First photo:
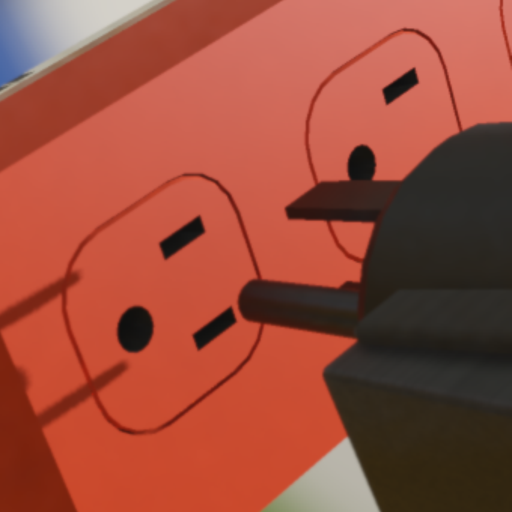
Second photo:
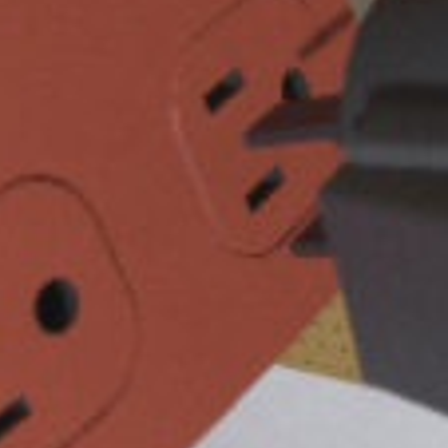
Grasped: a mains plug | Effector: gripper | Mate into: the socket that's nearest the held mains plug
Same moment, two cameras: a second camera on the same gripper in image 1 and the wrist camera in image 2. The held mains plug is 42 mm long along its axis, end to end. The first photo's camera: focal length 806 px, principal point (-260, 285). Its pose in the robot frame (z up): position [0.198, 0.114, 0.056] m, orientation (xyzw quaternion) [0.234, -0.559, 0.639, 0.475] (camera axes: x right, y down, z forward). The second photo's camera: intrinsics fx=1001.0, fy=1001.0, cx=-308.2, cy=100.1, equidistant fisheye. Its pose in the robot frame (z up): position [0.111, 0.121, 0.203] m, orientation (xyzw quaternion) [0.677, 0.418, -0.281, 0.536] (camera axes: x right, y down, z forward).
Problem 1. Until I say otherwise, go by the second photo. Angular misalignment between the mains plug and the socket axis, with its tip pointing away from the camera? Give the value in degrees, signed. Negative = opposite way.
+1.4

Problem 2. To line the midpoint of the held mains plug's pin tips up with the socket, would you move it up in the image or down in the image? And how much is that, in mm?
4.3 mm up

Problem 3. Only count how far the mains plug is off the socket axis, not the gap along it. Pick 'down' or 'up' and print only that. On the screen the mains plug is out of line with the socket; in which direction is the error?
down

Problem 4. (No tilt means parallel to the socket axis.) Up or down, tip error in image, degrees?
Down 2.4°

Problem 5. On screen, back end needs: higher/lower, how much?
Lower, 2.4°

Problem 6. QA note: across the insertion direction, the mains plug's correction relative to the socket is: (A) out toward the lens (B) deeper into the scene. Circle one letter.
B

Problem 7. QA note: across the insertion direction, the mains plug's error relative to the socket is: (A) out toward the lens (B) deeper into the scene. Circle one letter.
A

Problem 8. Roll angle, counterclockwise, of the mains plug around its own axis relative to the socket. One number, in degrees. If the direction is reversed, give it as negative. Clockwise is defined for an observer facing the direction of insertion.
0.0

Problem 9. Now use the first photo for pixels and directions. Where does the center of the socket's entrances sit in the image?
(169, 304)

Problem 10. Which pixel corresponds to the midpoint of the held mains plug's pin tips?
(284, 273)

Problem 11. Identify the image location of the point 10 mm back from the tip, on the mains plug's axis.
(385, 283)

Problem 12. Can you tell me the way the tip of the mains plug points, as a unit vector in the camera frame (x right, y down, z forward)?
[-0.37, -0.12, 0.92]

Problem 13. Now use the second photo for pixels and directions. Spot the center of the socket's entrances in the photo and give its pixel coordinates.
(270, 117)

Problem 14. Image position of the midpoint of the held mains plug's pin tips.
(308, 154)

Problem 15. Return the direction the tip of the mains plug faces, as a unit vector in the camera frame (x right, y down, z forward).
[-0.24, 0.12, 0.96]

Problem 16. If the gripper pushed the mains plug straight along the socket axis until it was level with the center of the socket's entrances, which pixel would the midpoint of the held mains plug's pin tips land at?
(242, 157)

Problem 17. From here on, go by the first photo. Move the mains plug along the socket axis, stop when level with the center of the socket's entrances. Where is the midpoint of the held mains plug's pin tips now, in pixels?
(204, 268)

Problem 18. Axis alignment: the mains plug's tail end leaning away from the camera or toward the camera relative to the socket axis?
Away

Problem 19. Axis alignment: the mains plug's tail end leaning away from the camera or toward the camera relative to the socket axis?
Away
